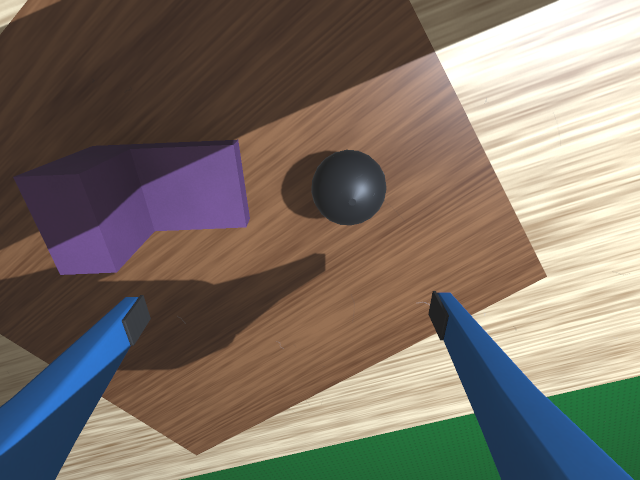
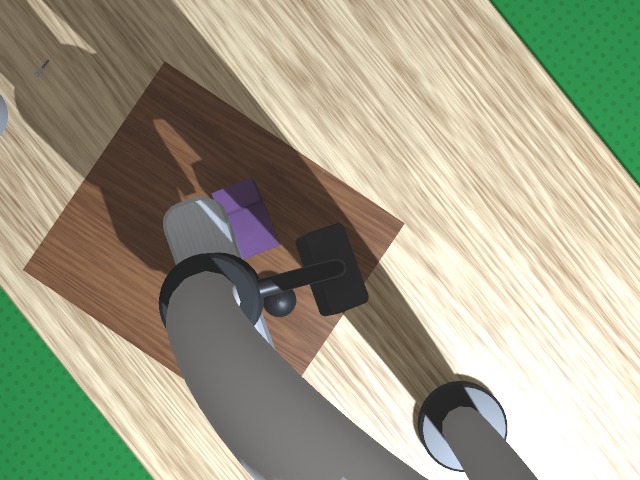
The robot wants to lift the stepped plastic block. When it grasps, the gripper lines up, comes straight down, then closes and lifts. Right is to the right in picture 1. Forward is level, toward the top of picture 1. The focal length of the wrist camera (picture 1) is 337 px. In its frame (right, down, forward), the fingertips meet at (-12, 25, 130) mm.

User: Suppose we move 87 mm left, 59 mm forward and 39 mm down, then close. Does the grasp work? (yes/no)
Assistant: no

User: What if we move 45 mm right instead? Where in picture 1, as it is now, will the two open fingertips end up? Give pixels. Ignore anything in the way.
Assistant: (265, 305) and (545, 301)

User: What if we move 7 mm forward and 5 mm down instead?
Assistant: (148, 285) and (429, 281)

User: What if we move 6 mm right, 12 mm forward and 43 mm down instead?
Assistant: (192, 229) and (418, 227)
